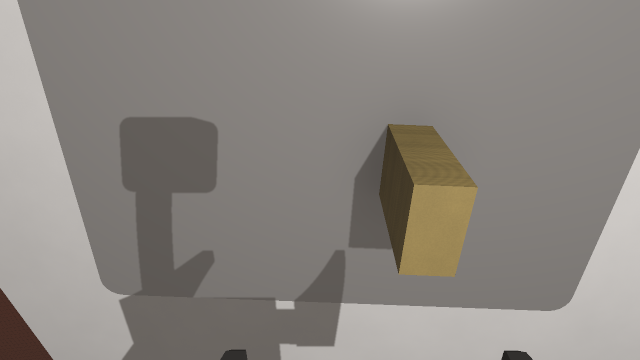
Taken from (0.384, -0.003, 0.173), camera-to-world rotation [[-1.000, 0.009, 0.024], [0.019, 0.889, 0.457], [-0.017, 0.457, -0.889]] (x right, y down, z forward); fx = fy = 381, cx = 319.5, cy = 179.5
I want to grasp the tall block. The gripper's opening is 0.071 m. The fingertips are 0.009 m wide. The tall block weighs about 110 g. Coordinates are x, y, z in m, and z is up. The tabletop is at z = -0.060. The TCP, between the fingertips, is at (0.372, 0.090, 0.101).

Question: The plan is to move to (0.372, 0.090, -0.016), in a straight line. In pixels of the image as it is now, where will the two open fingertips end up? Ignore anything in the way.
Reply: (286, 174) and (415, 173)

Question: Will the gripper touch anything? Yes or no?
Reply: Yes

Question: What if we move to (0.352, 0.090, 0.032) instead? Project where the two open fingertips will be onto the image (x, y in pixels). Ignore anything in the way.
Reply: (319, 221) and (481, 221)

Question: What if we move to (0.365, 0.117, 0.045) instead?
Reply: (292, 289) and (453, 289)

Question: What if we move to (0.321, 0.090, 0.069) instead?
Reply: (406, 278) and (609, 278)
